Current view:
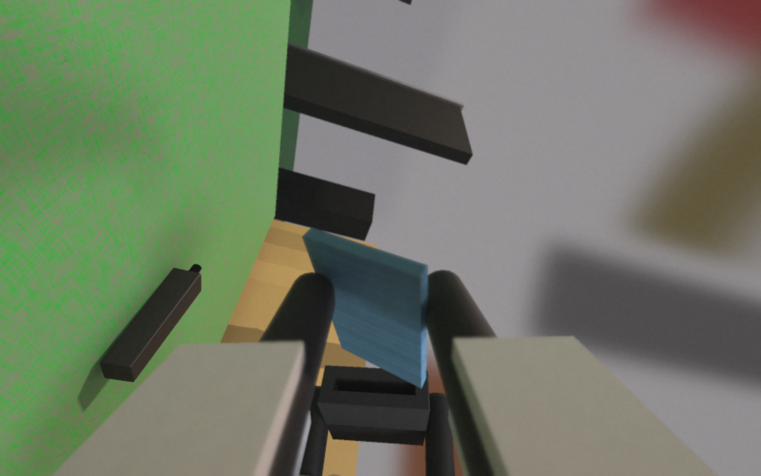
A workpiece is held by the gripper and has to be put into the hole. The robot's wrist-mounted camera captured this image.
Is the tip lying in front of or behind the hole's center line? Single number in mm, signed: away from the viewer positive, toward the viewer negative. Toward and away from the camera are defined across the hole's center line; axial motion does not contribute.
-1.3
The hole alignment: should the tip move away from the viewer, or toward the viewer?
Away
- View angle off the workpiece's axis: 26°
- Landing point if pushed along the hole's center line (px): (383, 388)
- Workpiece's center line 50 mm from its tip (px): (366, 284)
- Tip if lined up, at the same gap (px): (371, 360)
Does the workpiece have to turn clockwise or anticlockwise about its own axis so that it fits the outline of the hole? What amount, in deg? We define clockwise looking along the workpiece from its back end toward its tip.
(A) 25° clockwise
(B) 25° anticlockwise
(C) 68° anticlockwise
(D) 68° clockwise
B
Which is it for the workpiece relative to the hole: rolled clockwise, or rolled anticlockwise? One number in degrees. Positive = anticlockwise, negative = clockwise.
-25
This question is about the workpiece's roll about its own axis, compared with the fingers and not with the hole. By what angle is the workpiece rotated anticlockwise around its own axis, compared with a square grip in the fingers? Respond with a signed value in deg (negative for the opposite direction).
-30
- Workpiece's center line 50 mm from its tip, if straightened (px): (376, 282)
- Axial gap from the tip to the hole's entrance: 24.5 mm
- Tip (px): (381, 362)
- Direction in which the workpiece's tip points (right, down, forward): [0.09, 0.73, 0.67]
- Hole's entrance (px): (374, 386)
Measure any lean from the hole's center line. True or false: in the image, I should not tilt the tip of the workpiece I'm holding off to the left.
False
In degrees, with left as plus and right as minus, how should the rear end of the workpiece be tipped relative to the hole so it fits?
-3°
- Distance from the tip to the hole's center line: 4.3 mm
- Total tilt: 3°
